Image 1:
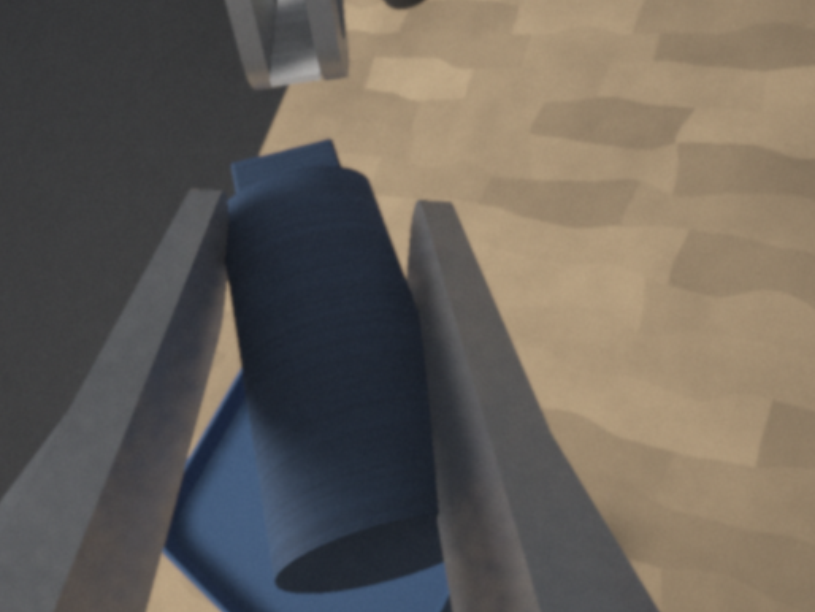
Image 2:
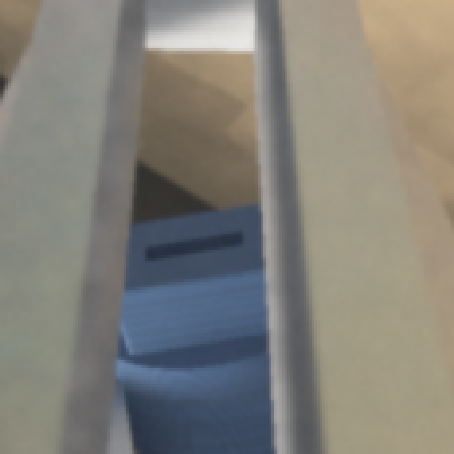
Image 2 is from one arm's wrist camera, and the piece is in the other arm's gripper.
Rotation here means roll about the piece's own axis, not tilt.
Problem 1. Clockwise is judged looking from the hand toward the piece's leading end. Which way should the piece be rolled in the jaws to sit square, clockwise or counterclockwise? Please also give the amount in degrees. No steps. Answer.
clockwise, 11°
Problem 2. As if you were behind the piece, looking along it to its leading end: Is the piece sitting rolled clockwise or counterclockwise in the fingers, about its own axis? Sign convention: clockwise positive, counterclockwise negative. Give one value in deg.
-11
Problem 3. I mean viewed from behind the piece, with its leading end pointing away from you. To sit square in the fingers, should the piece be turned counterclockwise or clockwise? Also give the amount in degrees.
clockwise, 11°
